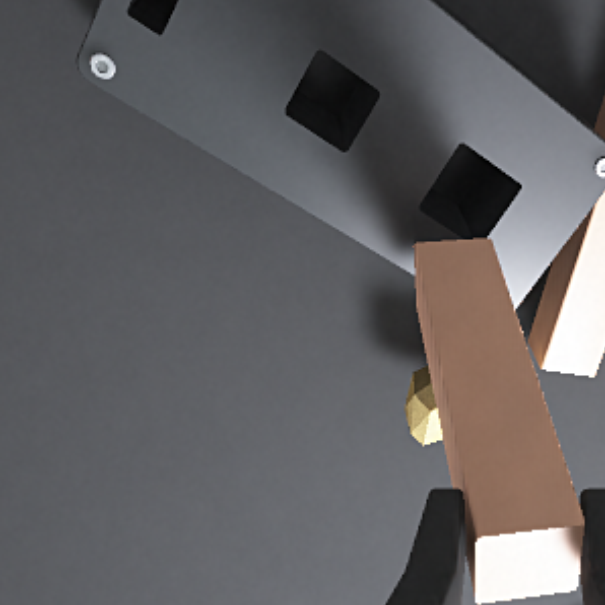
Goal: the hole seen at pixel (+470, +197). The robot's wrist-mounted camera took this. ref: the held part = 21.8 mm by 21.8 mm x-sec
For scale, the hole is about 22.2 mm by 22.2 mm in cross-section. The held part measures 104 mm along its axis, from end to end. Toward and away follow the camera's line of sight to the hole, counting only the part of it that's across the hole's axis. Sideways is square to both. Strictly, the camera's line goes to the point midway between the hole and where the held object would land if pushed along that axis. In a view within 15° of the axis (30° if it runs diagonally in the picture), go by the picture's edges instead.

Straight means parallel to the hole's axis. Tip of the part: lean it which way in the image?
Left

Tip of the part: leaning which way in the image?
Right

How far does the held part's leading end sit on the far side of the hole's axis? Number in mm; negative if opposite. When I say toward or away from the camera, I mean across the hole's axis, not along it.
12.1

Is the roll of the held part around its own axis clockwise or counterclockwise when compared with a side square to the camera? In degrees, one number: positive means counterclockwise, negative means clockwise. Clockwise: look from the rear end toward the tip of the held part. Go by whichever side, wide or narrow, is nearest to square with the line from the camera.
-12

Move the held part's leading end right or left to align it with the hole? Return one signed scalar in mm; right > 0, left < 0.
13.4

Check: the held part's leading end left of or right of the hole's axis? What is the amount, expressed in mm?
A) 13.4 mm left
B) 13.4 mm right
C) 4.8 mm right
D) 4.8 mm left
A

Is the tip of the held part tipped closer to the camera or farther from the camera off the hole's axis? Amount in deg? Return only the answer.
8° closer

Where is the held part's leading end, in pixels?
(453, 274)

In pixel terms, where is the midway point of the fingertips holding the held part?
(522, 524)

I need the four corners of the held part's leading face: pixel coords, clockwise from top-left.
(413, 242), (492, 237), (490, 304), (416, 309)

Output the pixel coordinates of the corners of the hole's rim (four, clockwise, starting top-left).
(461, 140), (523, 186), (479, 249), (416, 208)

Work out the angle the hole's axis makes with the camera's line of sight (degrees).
22

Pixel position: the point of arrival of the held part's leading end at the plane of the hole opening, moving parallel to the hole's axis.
(445, 253)

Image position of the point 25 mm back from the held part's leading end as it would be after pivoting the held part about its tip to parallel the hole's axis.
(469, 314)
